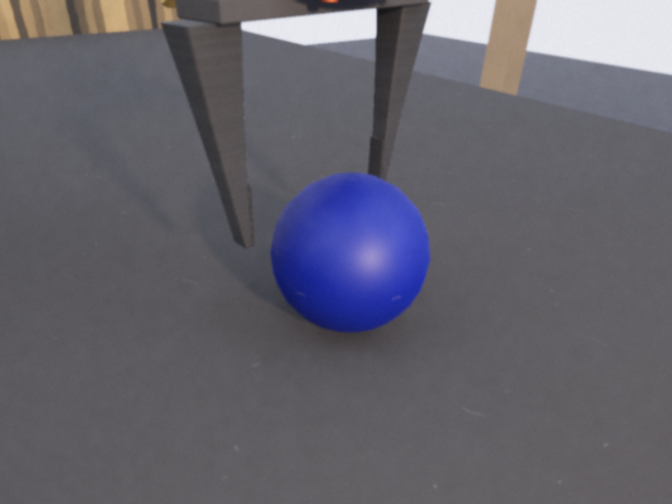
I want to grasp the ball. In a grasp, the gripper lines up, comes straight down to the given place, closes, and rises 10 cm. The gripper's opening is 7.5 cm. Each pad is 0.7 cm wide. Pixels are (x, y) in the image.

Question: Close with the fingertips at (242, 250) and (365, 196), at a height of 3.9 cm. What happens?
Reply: It slips out as the fingers close.
